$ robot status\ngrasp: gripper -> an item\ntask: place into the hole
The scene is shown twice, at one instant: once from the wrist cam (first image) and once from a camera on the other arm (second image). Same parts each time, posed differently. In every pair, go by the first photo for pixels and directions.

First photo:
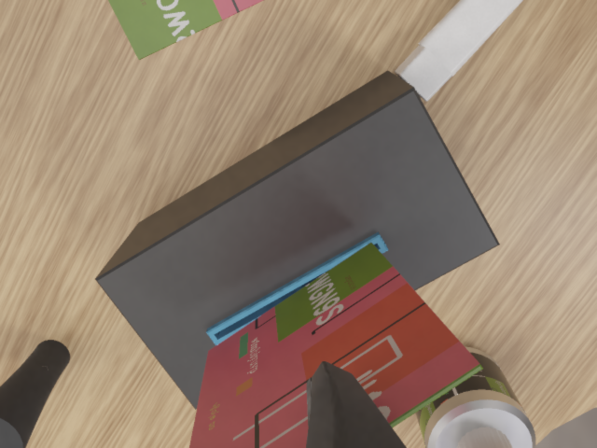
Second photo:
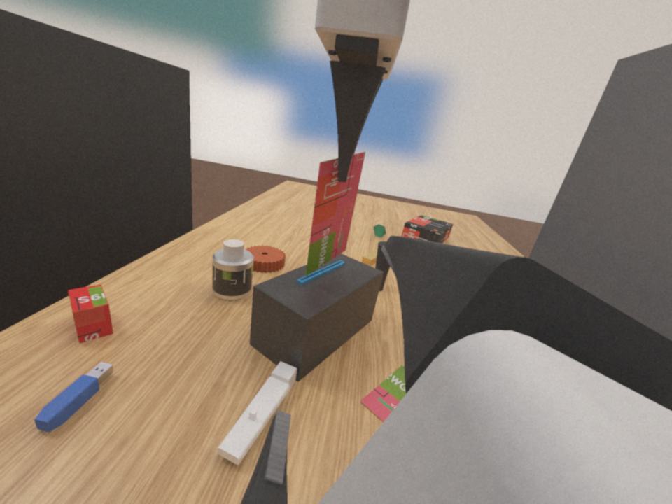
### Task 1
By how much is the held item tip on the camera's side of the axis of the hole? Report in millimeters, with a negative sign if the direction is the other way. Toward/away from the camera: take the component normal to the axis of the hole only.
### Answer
2
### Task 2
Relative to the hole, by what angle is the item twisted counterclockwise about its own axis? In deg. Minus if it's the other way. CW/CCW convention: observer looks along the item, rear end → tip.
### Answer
2
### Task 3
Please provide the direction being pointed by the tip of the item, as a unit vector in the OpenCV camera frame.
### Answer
[-0.07, -0.17, 0.98]

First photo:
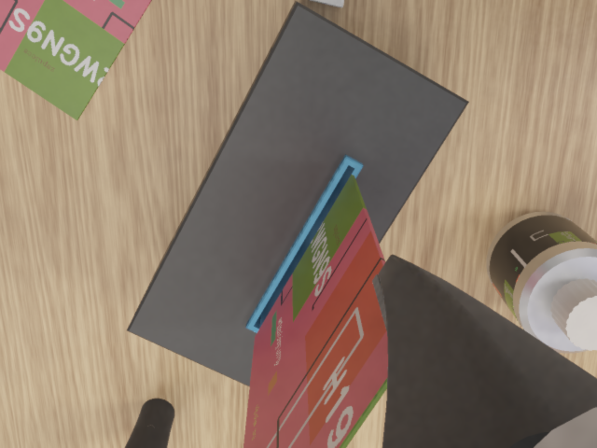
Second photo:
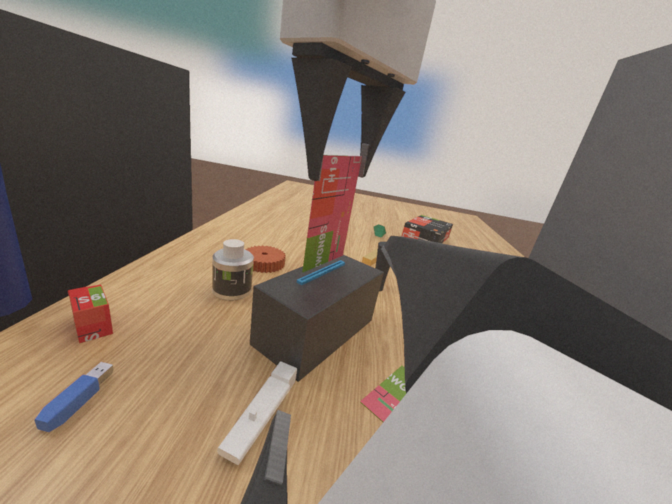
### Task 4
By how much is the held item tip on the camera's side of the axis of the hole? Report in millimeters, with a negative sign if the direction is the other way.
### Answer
0
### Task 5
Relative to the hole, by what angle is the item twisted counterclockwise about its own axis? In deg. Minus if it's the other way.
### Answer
0
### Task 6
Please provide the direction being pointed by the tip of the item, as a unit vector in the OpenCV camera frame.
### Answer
[-0.01, -0.33, 0.94]

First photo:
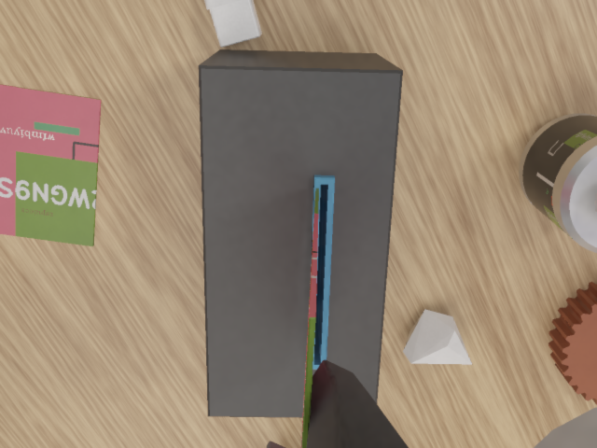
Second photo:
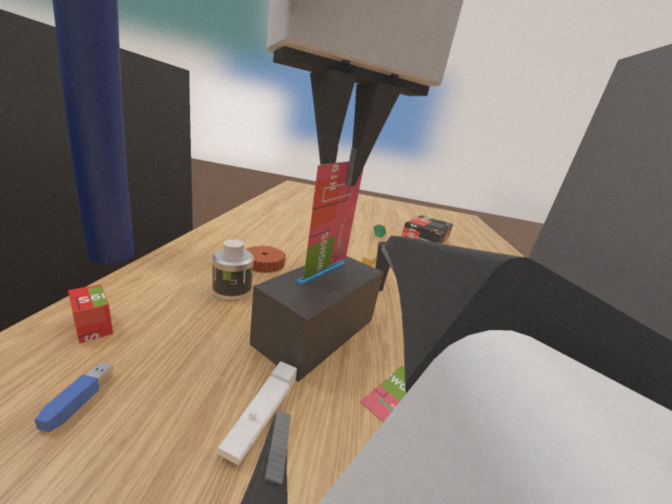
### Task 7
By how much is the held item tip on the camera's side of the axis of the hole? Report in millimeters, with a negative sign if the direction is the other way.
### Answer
0
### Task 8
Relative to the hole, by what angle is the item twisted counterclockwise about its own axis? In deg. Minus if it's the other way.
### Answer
-1
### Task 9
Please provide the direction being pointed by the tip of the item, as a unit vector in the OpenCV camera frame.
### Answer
[0.04, -0.25, 0.97]
